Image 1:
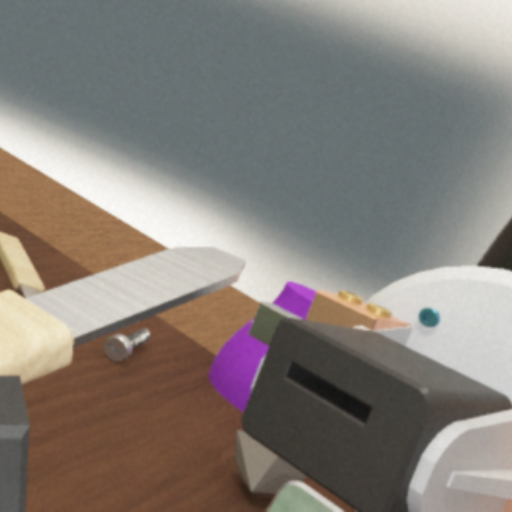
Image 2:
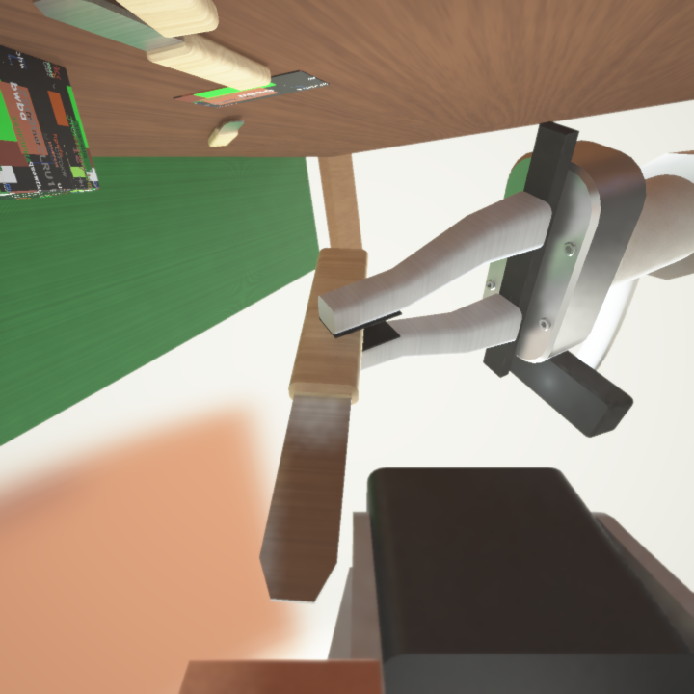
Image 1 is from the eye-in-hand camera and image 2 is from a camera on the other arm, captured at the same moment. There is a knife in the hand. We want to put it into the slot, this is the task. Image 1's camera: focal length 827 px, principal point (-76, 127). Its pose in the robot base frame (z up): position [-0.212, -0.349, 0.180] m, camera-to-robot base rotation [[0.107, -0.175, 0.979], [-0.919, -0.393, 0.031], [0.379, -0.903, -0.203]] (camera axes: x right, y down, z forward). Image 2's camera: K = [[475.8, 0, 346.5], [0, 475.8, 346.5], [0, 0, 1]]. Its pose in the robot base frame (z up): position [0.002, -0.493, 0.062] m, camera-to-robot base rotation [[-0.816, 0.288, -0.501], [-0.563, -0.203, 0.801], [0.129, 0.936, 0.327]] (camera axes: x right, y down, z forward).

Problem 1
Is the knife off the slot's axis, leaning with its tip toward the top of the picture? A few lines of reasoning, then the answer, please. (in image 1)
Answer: Tip at (229, 255)
50 mm back along its center line: (66, 315)
If it were straight, that would be at (72, 221)
The difference has a component of 93.4 px toward the bottom of the picture
At about 5.07 px/mm, that's 93.4 / 5.07 = 18.4 mm
Its rear end leans asin(18.4 / 50) = 22° that way, so its tip points toward the top of the picture
=> yes

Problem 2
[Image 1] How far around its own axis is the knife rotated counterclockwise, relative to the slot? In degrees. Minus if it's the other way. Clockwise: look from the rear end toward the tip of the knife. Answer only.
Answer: 1

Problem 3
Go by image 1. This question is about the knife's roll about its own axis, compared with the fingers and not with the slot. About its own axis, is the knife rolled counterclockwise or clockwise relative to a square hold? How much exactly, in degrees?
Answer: counterclockwise, 1 deg

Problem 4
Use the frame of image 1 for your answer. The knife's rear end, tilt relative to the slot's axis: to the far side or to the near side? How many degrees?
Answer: far side, 3 deg

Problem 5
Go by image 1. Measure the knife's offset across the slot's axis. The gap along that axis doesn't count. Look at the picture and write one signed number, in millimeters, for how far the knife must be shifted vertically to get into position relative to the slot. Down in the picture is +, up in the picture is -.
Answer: +25.7 mm

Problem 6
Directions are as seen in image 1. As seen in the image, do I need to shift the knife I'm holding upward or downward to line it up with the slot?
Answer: downward

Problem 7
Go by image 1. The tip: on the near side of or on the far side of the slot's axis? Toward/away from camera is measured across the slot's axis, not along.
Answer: far side

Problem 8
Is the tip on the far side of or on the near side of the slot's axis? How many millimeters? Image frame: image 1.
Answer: far side, 23.4 mm
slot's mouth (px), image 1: (325, 391)
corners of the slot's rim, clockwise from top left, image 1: (290, 362), (369, 407), (363, 423), (284, 377)
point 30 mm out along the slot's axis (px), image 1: (234, 384)
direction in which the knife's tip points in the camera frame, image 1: [0.84, -0.16, 0.52]
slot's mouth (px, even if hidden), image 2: (449, 545)
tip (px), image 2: (292, 601)
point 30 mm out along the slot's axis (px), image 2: (424, 455)
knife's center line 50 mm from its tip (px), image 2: (320, 414)
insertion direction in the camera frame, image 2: [0.00, 0.34, -0.94]
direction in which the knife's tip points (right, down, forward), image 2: [-0.07, 0.66, -0.75]
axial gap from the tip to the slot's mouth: 3.3 mm
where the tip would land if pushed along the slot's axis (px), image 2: (290, 615)
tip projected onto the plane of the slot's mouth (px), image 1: (237, 257)

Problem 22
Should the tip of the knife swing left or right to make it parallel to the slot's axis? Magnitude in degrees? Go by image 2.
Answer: right, 5 deg

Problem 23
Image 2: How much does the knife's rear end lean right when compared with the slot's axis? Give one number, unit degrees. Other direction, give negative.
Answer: 5

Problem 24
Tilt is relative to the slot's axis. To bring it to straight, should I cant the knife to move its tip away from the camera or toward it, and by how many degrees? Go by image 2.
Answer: Tip toward the camera, 21°
